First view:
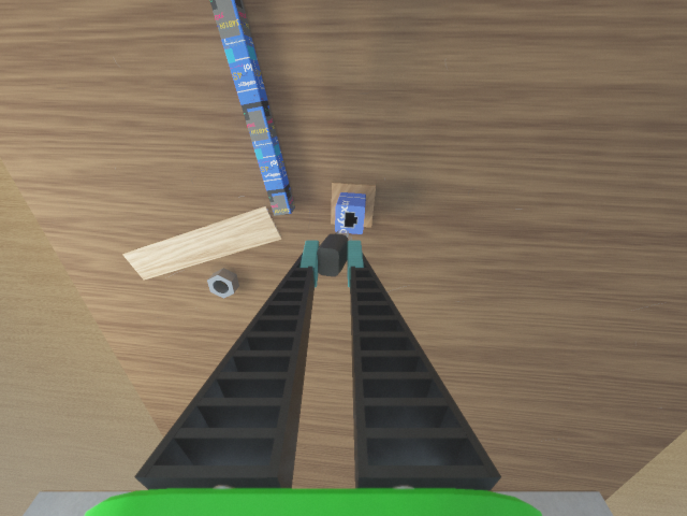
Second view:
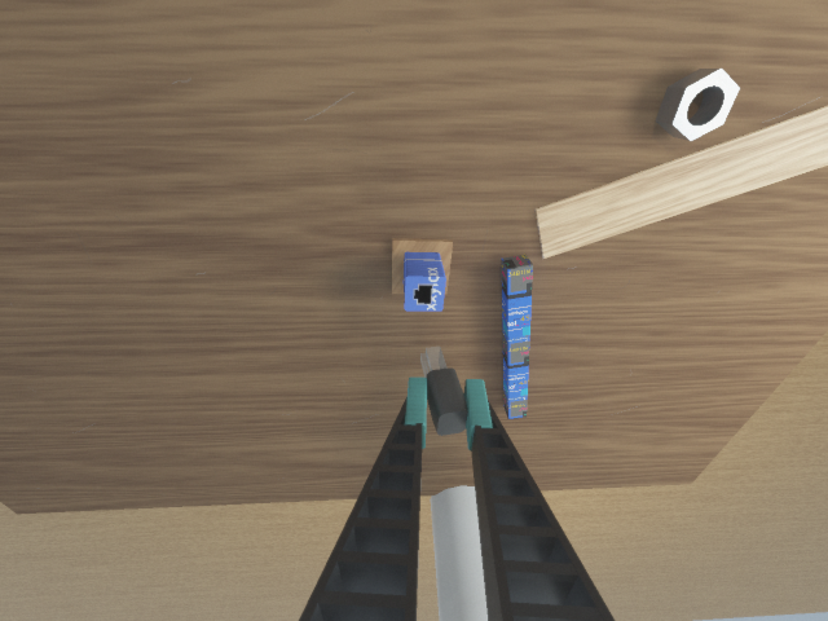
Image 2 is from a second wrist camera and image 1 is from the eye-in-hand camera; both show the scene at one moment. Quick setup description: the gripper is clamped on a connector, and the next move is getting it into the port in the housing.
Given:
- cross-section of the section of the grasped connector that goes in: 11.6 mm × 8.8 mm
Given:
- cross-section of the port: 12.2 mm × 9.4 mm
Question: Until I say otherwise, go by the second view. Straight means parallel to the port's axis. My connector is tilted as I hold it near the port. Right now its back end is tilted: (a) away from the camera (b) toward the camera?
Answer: a

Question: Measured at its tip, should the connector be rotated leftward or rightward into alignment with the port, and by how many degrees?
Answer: Rightward, 7°

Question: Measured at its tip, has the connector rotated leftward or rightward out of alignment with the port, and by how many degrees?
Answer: Leftward, 7°

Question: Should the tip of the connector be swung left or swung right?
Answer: It should be swung right.

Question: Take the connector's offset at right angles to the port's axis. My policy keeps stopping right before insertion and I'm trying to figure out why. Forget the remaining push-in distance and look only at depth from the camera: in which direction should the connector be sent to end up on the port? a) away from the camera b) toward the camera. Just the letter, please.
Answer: b
